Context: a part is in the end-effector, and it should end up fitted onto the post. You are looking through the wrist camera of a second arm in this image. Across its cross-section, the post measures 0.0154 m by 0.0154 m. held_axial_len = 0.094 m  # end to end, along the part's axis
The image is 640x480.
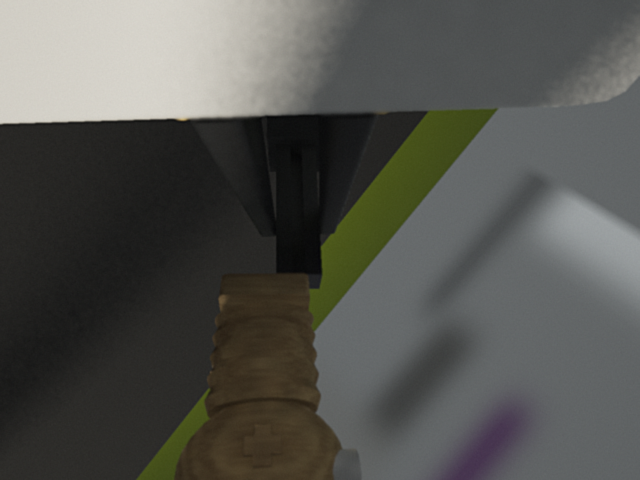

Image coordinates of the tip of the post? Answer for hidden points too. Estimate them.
(298, 282)
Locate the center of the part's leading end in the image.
(265, 299)
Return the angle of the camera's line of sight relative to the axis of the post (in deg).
71.0°
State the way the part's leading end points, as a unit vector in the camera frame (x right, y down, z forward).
[-0.09, -0.69, 0.72]
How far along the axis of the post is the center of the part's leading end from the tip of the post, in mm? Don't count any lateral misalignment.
5.6 mm
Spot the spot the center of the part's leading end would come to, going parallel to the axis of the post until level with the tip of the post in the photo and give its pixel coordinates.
(265, 283)
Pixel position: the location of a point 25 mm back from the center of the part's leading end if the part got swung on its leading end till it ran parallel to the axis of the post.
(264, 377)
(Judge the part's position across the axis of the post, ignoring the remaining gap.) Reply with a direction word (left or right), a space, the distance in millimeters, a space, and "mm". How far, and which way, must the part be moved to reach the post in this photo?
right 11.4 mm
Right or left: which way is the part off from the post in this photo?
It's off to the left.
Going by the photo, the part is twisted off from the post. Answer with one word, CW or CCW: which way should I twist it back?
CCW
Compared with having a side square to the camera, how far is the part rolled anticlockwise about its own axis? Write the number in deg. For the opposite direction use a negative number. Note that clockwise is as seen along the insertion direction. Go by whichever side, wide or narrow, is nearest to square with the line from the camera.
0.7
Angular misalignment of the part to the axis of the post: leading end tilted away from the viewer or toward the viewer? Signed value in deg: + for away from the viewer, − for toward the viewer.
20.6
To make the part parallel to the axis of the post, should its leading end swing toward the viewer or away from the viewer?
Toward
